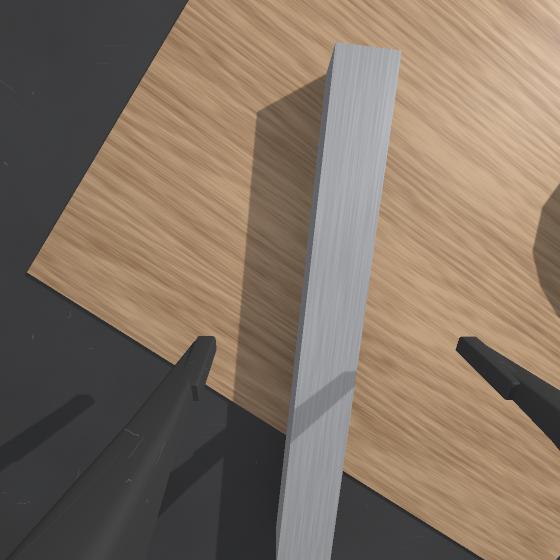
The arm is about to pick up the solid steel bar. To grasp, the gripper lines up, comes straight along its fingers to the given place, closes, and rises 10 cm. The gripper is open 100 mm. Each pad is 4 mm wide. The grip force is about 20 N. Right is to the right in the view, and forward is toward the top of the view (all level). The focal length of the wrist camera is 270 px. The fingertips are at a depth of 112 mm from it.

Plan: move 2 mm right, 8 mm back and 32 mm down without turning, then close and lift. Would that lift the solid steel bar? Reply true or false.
true
